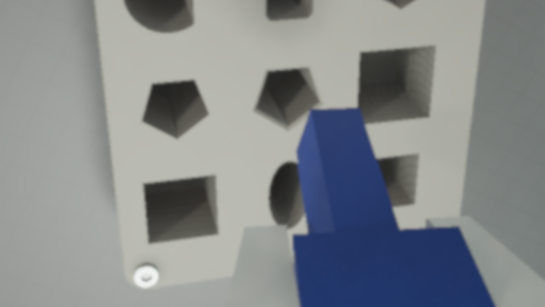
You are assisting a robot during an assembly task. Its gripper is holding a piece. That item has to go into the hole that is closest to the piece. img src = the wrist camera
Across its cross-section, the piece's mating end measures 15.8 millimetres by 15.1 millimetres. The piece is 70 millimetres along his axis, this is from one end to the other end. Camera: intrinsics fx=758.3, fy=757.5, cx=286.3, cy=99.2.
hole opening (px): [289, 96]
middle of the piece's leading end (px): [334, 137]
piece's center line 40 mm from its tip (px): [364, 258]
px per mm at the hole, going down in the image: 3.7
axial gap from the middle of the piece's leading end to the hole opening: 32.1 mm
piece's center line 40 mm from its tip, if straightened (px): [409, 253]
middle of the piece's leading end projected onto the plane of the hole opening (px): [295, 77]
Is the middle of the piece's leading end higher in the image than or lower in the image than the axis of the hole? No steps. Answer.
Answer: higher
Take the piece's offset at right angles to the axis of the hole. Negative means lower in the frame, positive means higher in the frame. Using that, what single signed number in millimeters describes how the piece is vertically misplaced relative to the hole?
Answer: +4.9 mm
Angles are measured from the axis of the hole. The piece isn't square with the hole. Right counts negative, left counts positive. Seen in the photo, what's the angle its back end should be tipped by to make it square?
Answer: -10°
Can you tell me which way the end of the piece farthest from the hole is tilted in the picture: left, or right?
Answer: Left
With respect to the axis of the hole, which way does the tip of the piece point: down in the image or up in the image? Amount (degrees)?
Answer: 0°
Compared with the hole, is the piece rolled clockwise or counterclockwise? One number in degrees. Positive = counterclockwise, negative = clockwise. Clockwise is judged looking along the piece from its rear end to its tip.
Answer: 1
